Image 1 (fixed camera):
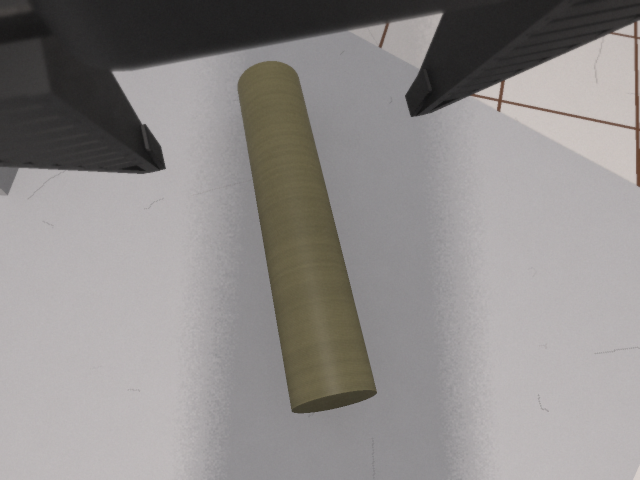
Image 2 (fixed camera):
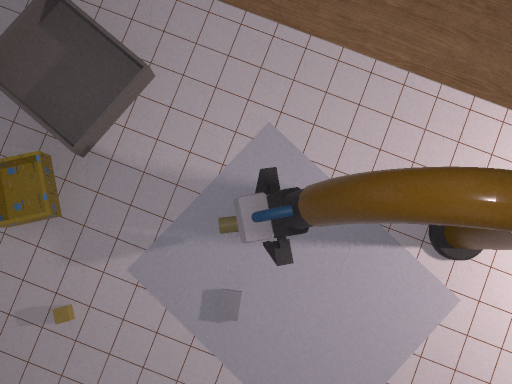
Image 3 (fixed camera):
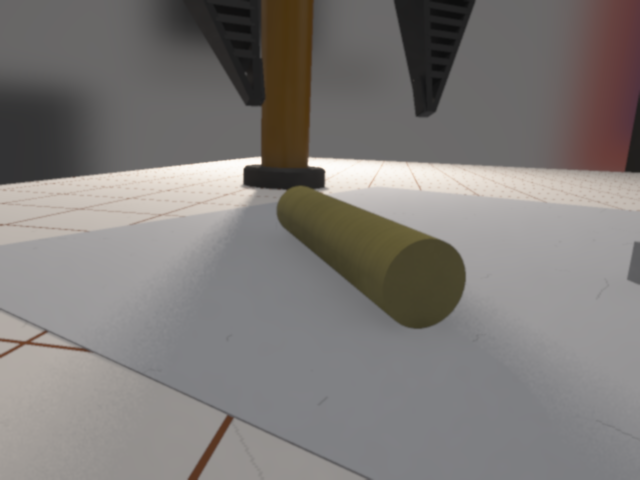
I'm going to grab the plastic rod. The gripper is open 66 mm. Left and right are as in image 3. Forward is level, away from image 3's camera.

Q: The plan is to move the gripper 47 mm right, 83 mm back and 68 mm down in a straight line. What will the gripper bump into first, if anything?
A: The table
